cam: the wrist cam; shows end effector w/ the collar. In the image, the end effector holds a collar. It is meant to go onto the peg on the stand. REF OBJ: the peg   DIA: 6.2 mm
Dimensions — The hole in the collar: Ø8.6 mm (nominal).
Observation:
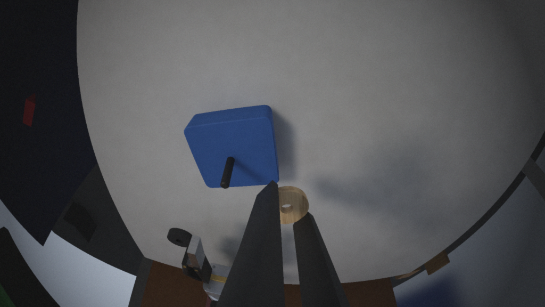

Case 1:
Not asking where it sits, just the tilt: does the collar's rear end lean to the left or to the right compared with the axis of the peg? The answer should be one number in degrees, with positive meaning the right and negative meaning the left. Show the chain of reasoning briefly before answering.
Leading end at (286, 202)
10 mm back along its center line: (287, 212)
If it were straight, that would be at (286, 214)
The difference has a component of 0.3 px to the right
At about 1.51 px/mm, that's 0.3 / 1.51 = 0.2 mm
Its rear end leans asin(0.2 / 10) = 1° that way, so its leading end points to the left
So: 1

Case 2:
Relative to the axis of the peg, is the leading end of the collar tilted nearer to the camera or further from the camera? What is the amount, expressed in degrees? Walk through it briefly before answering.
If it were straight, the collar would be seen about 52° from end-on
It's seen about 42° from end-on
Its rear end leans 52 - 42 = 10° nearer to the camera, so its leading end points further from the camera
So: further, 10°

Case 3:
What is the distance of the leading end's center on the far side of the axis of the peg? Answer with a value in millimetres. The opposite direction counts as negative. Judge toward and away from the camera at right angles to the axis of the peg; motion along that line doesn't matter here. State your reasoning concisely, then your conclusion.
Leading end at (286, 202), peg at (224, 186)
Gap along the axis ≈ 3.7 mm
Pushed straight on, it lands at (285, 198)
Its miss has a component of 7.5 px further from the camera
Scale that way ≈ 0.96 px/mm
Offset = 7.5 / 0.96 = 7.8 mm
So: 7.8

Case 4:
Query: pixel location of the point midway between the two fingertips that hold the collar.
(285, 205)

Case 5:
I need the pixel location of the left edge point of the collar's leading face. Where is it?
(264, 201)

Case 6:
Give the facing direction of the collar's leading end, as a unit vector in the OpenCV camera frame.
[-0.04, -0.46, 0.89]

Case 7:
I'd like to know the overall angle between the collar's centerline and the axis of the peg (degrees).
10°
